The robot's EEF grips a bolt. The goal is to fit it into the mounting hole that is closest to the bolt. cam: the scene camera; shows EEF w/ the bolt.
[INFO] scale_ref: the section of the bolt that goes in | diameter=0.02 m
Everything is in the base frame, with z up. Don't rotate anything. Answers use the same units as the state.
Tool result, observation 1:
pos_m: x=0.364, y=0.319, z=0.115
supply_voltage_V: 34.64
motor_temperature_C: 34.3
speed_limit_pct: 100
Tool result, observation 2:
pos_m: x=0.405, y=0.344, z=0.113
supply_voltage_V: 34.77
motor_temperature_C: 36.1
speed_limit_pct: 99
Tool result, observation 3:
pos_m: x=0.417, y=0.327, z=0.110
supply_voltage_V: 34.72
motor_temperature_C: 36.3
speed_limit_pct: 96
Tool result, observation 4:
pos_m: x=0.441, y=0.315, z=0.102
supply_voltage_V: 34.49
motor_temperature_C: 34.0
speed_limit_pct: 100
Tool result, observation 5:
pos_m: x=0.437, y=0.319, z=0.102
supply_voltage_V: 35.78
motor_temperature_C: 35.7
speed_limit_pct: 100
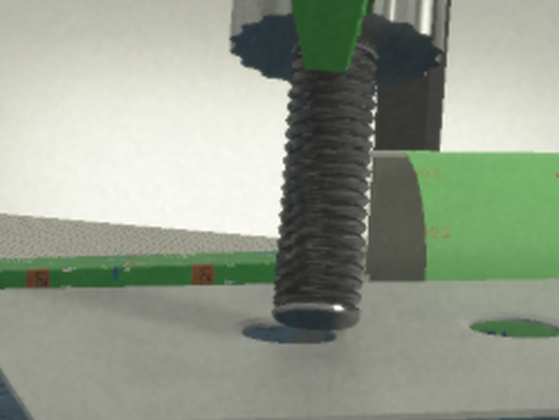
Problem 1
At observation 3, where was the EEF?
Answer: x=0.417, y=0.327, z=0.110
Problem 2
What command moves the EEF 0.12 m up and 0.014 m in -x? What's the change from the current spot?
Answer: x=-0.014, y=0.000, z=0.120
